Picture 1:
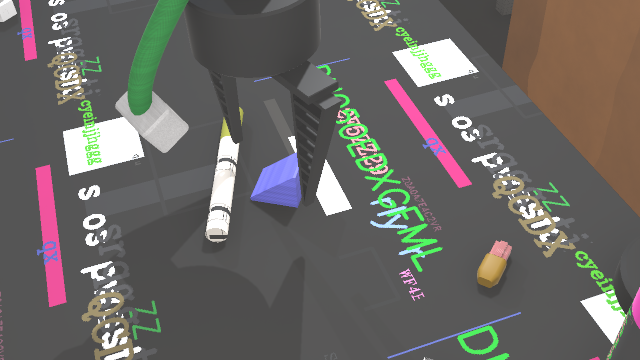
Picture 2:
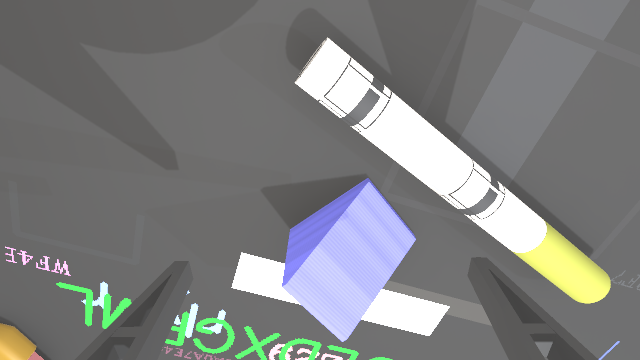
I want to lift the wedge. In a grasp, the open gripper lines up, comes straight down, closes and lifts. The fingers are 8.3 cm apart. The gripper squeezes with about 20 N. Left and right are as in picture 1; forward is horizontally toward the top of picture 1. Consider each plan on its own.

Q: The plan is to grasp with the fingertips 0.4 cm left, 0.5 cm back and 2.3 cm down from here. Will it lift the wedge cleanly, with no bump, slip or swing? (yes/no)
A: no

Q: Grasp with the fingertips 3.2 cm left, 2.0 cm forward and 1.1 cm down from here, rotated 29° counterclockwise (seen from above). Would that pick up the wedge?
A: No

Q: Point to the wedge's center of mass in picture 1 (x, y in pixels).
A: (285, 179)

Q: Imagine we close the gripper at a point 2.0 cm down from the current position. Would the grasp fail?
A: Yes

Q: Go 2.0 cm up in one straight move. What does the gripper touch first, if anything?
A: Nothing

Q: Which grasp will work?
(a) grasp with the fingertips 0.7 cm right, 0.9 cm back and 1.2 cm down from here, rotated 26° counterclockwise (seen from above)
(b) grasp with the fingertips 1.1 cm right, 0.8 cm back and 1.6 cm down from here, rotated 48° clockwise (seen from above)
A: (b)

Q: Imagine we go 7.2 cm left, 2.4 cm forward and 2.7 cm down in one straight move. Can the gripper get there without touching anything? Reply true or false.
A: false
